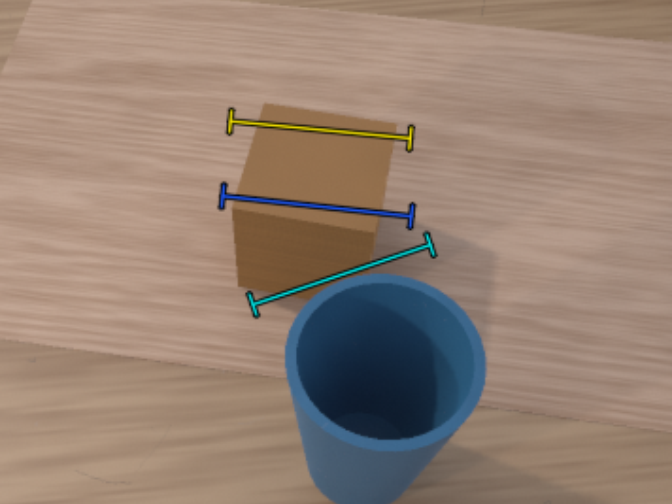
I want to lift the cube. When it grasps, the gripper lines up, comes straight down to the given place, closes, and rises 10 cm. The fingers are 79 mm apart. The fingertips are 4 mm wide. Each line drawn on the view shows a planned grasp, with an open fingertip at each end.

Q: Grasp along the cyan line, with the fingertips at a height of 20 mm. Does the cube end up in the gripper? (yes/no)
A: no
